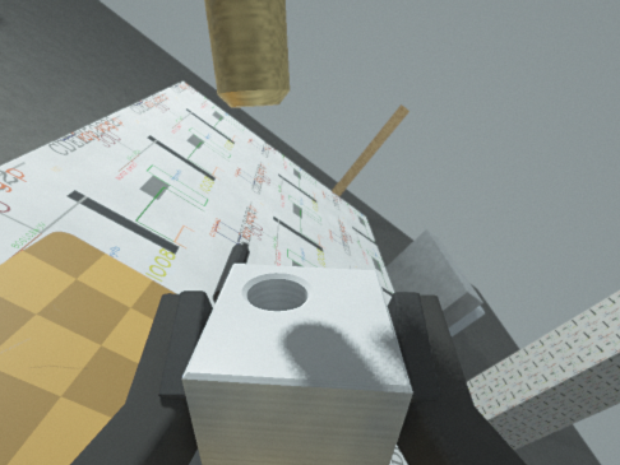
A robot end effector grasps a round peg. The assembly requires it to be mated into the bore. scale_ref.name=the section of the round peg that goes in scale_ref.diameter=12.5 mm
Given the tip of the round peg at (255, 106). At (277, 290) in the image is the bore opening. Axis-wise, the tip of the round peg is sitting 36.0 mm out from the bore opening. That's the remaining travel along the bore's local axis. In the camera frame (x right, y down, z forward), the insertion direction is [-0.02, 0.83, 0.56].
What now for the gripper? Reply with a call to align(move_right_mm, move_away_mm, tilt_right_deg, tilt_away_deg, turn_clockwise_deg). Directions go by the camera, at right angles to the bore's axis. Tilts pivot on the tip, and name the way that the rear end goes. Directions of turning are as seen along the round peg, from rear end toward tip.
align(3.6, -3.8, 4, -5, 0)
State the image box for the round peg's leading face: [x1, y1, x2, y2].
[231, 104, 279, 107]
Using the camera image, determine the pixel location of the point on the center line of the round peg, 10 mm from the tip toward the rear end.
(248, 34)
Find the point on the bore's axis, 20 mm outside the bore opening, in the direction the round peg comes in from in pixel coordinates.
(277, 203)
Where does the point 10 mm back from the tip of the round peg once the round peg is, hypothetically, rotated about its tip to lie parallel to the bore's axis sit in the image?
(252, 33)
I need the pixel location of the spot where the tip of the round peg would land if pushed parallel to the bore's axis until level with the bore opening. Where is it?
(261, 282)
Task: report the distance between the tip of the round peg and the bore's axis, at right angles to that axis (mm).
5.2 mm
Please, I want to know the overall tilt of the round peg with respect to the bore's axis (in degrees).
6.6 deg
